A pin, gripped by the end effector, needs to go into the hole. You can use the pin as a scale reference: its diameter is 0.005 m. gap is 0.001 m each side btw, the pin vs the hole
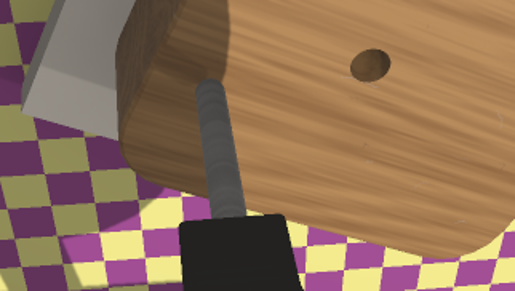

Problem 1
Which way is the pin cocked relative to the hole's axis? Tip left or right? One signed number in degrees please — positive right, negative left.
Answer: -3
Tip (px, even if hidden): (210,91)
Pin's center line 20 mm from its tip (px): (218,145)
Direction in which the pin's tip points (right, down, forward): [-0.10, -0.60, 0.79]
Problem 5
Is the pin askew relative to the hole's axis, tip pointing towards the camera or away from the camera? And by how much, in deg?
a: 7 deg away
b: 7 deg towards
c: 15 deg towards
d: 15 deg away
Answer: d
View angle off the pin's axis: 24 deg
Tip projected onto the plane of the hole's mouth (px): (208,82)
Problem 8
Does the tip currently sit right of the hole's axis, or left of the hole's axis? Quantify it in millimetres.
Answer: 28 mm left
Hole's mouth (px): (370,65)
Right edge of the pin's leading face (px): (221,88)
